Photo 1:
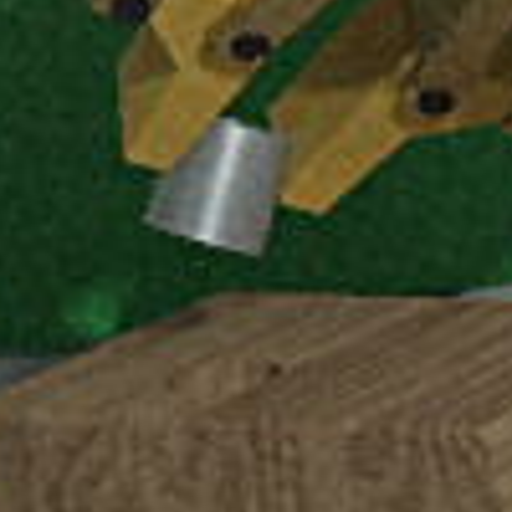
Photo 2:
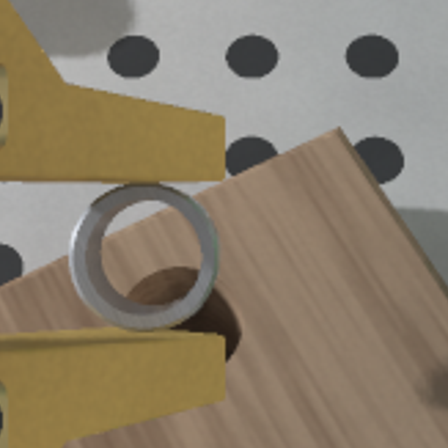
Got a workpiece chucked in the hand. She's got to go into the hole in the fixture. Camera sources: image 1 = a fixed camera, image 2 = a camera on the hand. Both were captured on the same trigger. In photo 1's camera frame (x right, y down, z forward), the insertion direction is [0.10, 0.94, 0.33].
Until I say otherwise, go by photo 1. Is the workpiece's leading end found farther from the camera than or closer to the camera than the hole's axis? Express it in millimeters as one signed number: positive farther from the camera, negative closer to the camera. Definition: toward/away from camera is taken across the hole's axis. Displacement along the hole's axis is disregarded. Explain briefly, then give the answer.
Photo 1: lower end at (202, 239), hole at (222, 378)
Photo 2: lower end at (153, 253), hole at (180, 323)
Let g be the gap along the axis, d the offset away from photo 1's camera, and s the offset to the right in photo 1
s ≈ 0.7 mm
In photo 1 it looks 16.9 mm out along the axis: 0.97 g + 0.25 d = 16.9
In photo 2 it looks -2.1 mm across the axis (right is positive): 0.89 d - 0.45 s = -2.1
Solving: g = 17.9 mm, d = -2.0 mm
Final answer: -2.0
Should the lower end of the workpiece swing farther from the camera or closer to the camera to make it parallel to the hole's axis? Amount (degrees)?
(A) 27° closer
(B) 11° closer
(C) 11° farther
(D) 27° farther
C
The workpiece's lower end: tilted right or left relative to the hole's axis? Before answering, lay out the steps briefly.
Lower end at (202, 239)
10 mm back along its center line: (224, 159)
If it were straight, that would be at (186, 158)
The difference has a component of 37.4 px right
At about 8.54 px/mm, that's 37.4 / 8.54 = 4.4 mm
Its tail end leans asin(4.4 / 10) = 26° that way, so its lower end points left
Final answer: left
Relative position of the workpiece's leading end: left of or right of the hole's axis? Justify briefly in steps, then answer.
Lower end at (202, 239), hole at (222, 378)
Gap along the axis ≈ 18.0 mm
Pushed straight in, it lands at (229, 381)
Its miss has a component of 5.9 px right
Scale that way ≈ 8.42 px/mm
Offset = 5.9 / 8.42 = 0.7 mm
Final answer: right
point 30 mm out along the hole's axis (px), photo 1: (176, 139)
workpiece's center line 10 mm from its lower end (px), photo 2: (146, 255)
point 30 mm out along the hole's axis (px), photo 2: (168, 197)
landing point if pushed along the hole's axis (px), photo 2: (161, 322)
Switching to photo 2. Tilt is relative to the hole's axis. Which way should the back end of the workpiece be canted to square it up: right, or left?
It should be canted right.
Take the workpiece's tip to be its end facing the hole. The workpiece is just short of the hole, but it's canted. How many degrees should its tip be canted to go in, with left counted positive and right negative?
+3°
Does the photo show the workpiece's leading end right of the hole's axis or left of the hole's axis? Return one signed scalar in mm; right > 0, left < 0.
-2.1
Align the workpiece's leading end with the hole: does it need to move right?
yes
